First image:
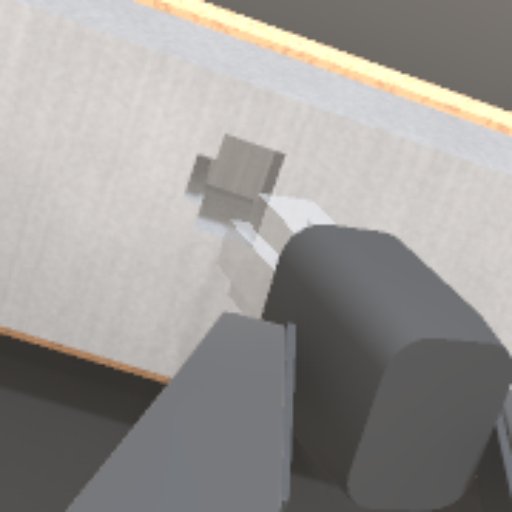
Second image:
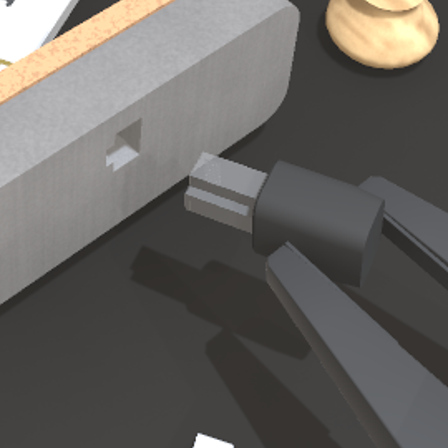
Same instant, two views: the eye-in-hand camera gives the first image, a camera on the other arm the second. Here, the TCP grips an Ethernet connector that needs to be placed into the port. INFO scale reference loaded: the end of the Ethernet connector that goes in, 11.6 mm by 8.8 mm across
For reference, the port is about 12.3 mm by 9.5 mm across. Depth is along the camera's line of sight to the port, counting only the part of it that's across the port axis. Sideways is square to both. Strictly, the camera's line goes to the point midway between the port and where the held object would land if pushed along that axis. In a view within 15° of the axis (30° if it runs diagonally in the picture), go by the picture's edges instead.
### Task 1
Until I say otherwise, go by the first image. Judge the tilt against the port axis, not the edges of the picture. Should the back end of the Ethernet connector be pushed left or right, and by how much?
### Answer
Left, 24°

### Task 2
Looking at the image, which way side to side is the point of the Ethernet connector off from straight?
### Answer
Left

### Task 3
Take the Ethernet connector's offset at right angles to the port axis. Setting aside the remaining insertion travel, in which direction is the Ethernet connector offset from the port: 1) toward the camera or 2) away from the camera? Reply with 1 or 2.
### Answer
1

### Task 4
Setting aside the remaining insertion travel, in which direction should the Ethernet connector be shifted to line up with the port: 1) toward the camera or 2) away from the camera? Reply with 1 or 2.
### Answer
2
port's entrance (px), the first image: (239, 191)
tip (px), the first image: (269, 246)
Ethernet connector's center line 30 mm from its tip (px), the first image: (393, 385)
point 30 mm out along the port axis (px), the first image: (222, 303)
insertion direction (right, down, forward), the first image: [-0.04, -0.47, 0.88]
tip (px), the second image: (195, 181)
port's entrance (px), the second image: (127, 144)
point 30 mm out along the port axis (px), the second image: (226, 238)
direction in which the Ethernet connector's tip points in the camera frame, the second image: [-0.90, -0.25, 0.36]
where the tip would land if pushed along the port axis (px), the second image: (141, 130)
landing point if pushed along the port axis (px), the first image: (274, 189)

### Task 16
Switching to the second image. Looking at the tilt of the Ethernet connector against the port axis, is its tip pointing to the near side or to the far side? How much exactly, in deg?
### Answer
near side, 7°

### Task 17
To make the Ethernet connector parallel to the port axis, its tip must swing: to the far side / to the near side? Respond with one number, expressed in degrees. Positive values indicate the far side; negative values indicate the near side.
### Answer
+7
